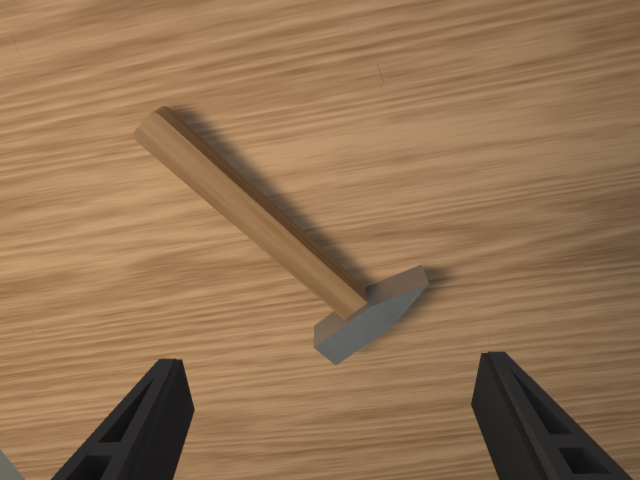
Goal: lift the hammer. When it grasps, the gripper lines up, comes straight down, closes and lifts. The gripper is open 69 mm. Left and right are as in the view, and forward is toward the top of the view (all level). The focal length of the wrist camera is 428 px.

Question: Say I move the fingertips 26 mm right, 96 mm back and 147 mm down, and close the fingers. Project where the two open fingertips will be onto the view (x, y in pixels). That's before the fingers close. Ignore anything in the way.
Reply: (311, 314) and (417, 311)

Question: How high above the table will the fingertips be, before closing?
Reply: 19 mm

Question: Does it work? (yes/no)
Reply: yes

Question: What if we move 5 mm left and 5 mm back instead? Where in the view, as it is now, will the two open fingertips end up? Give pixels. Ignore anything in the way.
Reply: (169, 397) and (449, 392)

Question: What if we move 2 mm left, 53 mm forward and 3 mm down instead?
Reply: (142, 173) and (507, 162)
